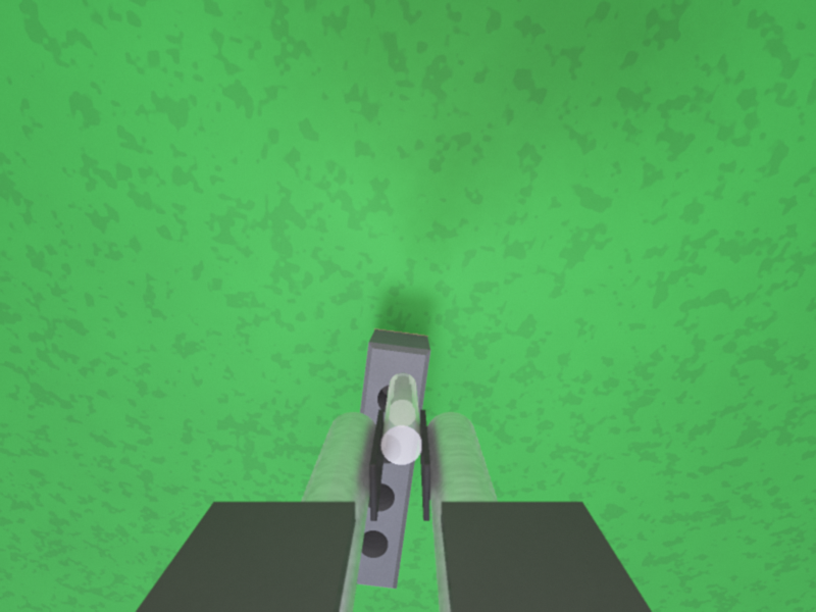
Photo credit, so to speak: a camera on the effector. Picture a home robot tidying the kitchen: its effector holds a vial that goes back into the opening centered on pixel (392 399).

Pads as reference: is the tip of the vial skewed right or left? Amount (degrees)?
1° left

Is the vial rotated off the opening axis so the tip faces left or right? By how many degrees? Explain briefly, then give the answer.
Tip at [402, 385]
30 mm back along its center line: [401, 424]
If it were straight, that would be at [400, 425]
The difference has a component of 1.3 px right
At about 4.18 px/mm, that's 1.3 / 4.18 = 0.3 mm
Its back end leans asin(0.3 / 30) = 1° that way, so its tip points left
So: 1° left

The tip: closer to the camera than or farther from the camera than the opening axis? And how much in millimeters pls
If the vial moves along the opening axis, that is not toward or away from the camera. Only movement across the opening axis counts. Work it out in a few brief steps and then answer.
Tip at [402, 385], opening at [392, 399]
Gap along the axis ≈ 21.8 mm
Pushed straight in, it lands at [403, 366]
Its miss has a component of 33.8 px closer to the camera
Scale that way ≈ 2.58 px/mm
Offset = 33.8 / 2.58 = 13.1 mm
So: 13.1 mm closer

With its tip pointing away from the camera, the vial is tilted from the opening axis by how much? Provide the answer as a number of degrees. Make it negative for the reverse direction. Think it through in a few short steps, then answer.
If it were straight, the vial would be seen about 18° from end-on
It's seen about 18° from end-on
Its back end leans 18 - 18 = 0°
So: 0

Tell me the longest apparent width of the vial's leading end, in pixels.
24

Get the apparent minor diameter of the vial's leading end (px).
24

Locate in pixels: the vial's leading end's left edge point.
[390, 384]

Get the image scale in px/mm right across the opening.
2.6

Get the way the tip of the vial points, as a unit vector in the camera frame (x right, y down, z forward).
[-0.01, -0.10, 0.99]
